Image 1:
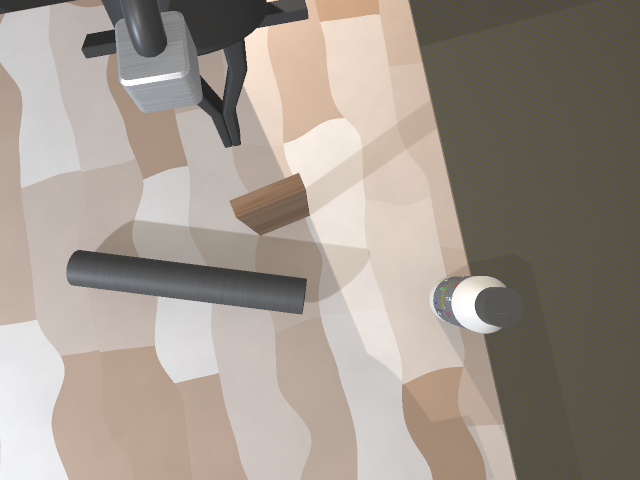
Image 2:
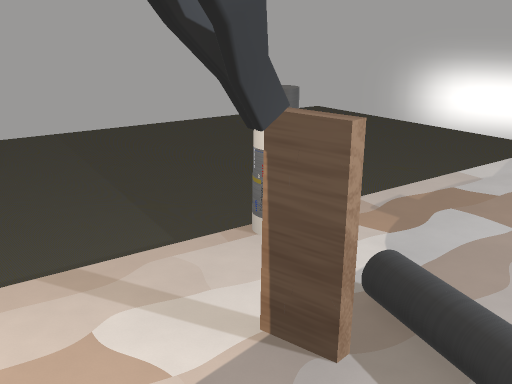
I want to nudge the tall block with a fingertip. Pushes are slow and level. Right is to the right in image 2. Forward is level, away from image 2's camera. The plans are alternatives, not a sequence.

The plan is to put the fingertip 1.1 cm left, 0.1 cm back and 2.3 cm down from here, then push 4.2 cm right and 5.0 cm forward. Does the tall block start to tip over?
Yes

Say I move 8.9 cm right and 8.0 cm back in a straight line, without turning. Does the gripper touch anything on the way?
No.

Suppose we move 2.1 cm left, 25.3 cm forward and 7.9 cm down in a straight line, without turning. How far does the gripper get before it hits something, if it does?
About 4.5 cm

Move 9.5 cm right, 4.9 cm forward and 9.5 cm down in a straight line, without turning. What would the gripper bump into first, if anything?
The tall block

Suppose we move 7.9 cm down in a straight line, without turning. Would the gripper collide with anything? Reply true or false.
false

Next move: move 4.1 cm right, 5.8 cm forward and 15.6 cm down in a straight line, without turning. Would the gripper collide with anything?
Yes.
